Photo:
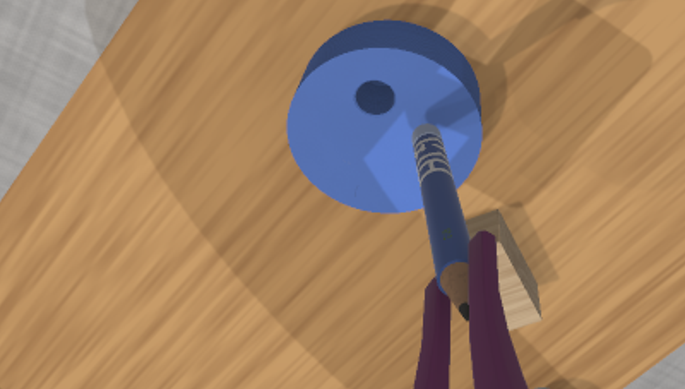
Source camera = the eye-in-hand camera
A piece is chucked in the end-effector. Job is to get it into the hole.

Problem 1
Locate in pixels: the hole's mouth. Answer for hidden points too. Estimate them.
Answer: (375, 98)
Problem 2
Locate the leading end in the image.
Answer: (426, 136)
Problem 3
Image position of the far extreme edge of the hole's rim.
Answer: (373, 115)
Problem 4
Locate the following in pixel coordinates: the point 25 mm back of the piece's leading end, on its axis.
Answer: (433, 169)
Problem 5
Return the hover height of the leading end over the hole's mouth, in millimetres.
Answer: 8
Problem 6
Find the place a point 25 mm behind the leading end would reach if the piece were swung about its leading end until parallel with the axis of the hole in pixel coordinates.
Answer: (422, 181)
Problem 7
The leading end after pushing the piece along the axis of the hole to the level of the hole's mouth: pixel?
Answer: (427, 123)
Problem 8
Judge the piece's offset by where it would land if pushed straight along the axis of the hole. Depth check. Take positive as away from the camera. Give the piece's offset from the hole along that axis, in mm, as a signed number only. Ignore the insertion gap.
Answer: +7
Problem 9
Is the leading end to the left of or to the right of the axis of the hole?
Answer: Right
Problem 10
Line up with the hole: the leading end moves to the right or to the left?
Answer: Left
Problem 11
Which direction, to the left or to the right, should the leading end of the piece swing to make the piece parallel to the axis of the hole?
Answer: Right
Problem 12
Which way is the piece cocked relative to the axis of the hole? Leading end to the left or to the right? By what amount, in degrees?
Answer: 6° left
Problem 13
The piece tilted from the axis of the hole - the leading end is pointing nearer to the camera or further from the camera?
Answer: Further
